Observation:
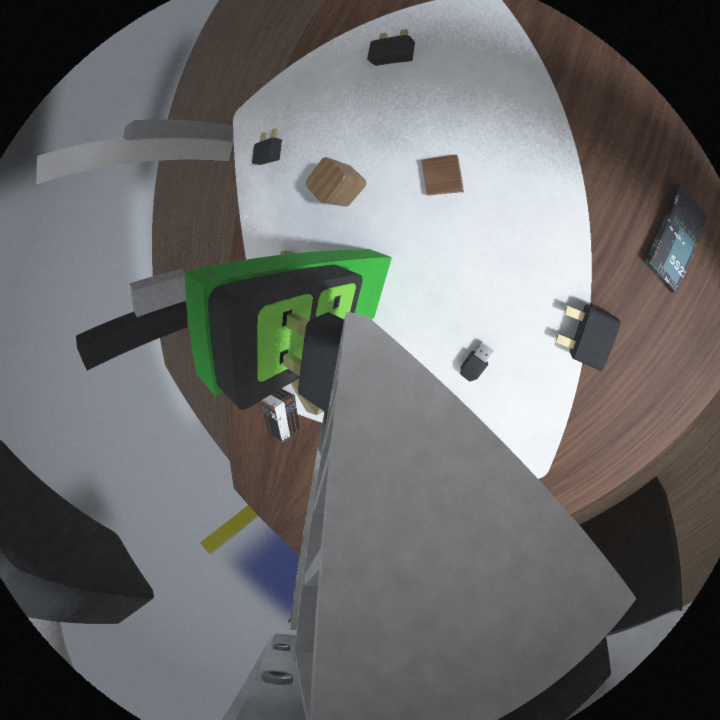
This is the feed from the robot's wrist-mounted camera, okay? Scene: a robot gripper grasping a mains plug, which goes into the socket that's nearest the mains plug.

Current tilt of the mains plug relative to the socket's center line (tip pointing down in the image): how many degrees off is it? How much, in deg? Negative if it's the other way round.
2
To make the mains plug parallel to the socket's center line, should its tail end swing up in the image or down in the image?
down
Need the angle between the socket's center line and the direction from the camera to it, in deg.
52
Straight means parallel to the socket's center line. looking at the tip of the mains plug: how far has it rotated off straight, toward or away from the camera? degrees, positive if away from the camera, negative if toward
-2°
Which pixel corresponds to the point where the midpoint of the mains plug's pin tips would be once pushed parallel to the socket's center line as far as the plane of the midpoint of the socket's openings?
(285, 338)
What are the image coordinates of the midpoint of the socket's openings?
(285, 338)
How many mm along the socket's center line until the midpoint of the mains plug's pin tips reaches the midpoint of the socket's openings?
1.4 mm
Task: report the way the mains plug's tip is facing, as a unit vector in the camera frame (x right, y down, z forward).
[-0.82, -0.47, 0.32]
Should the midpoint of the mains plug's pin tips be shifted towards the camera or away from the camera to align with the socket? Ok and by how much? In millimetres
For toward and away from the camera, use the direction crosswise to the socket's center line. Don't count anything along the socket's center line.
0.0 mm
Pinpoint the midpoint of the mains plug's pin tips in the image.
(287, 339)
